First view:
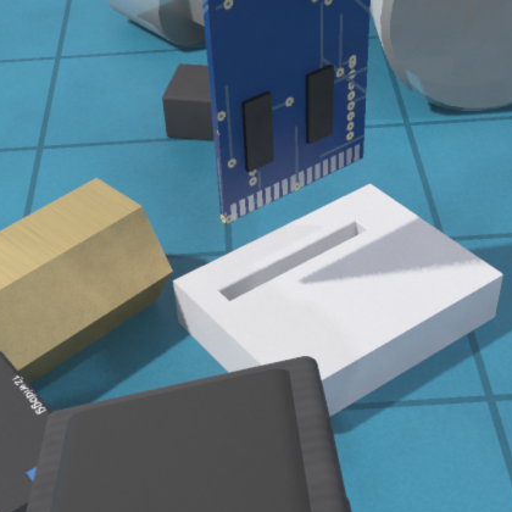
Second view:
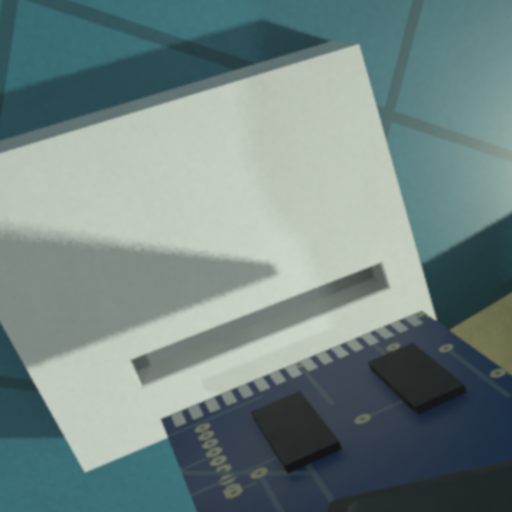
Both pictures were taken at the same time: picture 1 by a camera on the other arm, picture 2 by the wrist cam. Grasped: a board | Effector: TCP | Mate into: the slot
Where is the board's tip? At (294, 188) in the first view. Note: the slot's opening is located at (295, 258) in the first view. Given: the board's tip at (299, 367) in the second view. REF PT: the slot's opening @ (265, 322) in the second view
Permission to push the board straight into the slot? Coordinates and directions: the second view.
Yes. It's lined up and straight, so guide it straight in.
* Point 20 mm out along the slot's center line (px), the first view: (294, 178)
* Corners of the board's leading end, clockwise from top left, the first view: (221, 221), (358, 155), (363, 158), (225, 225)
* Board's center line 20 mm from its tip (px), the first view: (293, 97)
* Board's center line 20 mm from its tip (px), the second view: (352, 430)
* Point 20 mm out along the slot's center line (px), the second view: (306, 371)
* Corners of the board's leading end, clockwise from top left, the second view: (160, 418), (421, 309), (424, 321), (165, 429)
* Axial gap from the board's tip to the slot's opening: 17.2 mm
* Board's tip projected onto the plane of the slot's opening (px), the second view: (265, 325)
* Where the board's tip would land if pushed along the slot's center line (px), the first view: (295, 257)
